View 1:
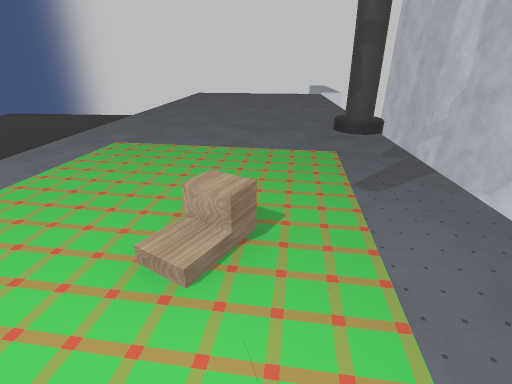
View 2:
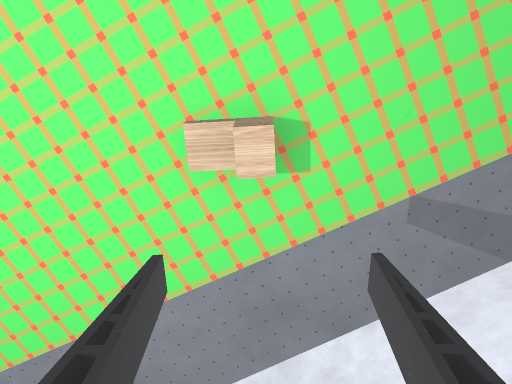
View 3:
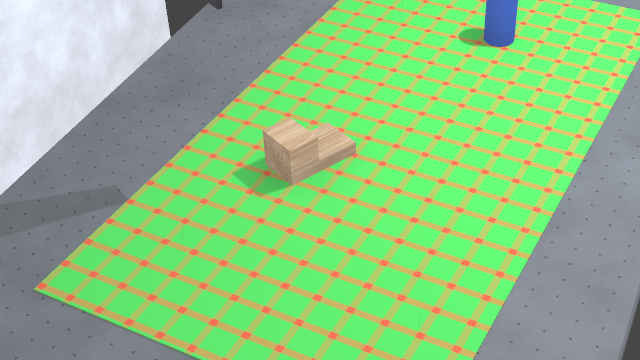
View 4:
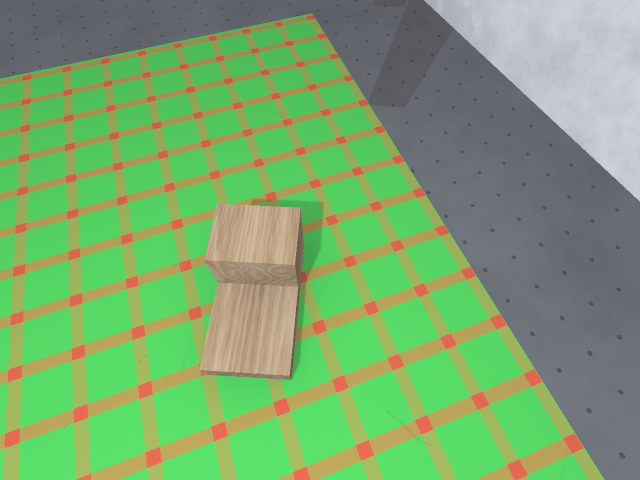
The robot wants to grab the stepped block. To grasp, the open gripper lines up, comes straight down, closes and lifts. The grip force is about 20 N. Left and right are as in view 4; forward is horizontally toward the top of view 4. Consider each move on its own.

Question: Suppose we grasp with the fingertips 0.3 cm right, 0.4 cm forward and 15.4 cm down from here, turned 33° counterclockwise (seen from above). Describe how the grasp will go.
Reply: It slips out as the fingers close.

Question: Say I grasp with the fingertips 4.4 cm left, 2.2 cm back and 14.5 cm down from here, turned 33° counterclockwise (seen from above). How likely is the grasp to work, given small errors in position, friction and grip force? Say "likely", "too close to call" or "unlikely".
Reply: unlikely

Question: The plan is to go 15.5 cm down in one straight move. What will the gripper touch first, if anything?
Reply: Nothing

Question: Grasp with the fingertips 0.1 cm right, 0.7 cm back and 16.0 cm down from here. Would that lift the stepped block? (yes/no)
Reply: yes

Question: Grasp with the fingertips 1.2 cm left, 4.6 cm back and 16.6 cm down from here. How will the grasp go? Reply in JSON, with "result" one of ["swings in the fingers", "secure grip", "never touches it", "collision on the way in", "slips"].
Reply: {"result": "collision on the way in"}

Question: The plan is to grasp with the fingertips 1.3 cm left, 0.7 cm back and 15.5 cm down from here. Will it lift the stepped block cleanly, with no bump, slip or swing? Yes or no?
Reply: Yes
